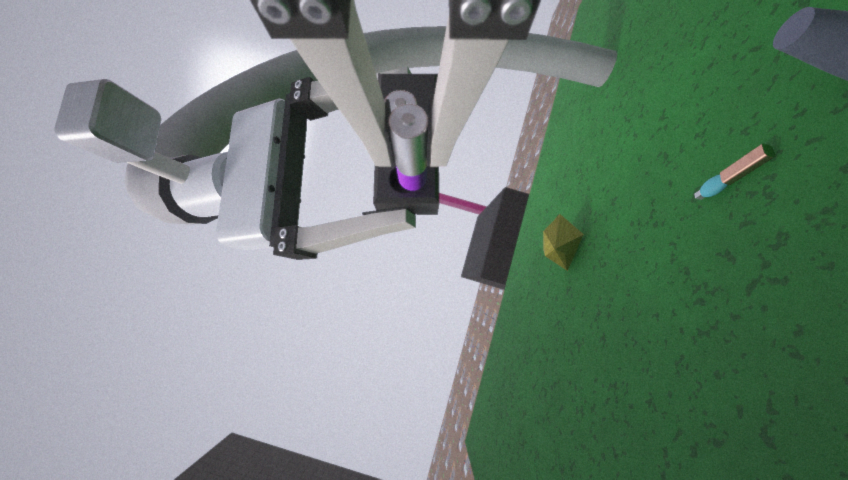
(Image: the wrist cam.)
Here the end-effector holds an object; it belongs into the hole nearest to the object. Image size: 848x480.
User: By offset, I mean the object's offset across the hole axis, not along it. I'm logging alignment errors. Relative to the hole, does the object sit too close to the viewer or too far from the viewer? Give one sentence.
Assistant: It sits too close to the viewer.
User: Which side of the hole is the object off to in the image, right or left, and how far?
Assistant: Right, 4.4 mm
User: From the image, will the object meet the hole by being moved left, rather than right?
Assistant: Yes
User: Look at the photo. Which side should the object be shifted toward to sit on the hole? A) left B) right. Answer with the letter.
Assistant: A
